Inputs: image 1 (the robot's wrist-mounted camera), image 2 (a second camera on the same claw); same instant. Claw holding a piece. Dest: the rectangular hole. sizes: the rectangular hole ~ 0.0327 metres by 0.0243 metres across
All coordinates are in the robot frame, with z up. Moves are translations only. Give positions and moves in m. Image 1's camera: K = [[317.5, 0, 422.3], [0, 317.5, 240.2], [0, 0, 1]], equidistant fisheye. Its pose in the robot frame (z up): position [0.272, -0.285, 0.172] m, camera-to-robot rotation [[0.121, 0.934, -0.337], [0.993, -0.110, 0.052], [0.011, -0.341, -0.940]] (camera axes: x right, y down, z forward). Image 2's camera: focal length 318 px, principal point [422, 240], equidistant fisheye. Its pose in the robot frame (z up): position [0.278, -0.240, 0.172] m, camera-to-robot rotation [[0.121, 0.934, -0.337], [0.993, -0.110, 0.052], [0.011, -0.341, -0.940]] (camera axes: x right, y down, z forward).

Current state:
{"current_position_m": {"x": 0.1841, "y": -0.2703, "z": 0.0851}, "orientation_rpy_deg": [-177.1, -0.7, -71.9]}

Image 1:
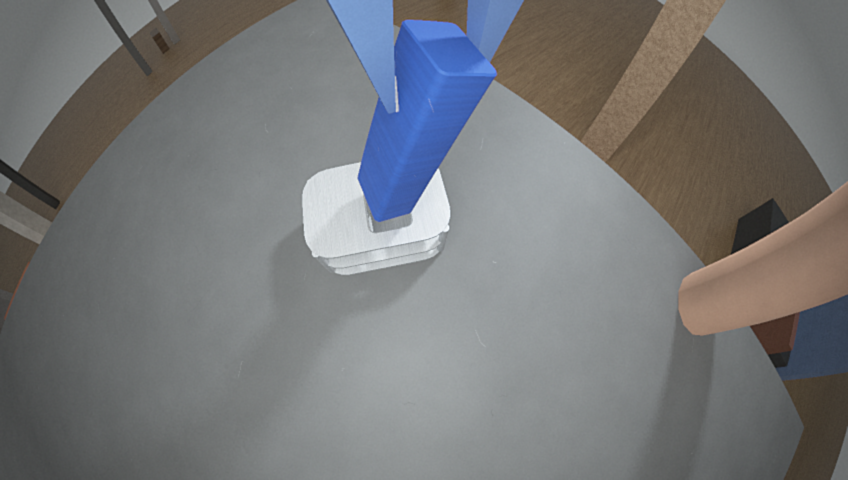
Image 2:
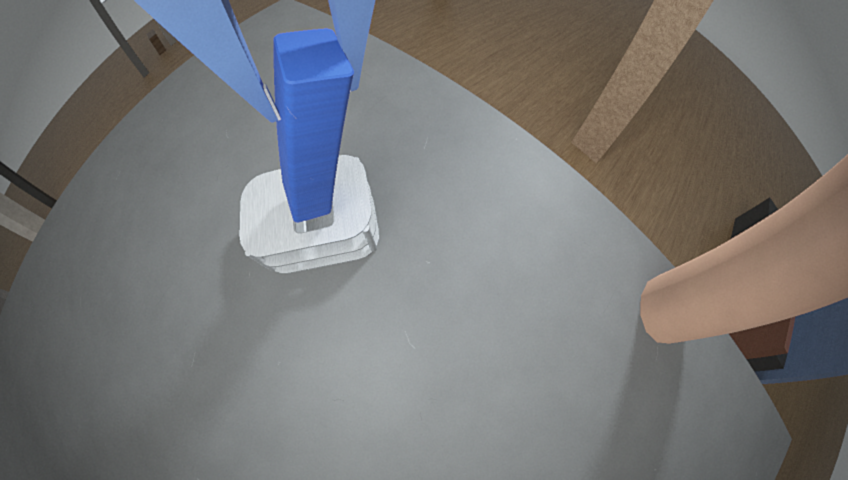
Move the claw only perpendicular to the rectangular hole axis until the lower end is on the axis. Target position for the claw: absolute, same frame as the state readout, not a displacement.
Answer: {"x": 0.1844, "y": -0.2701, "z": 0.0851}
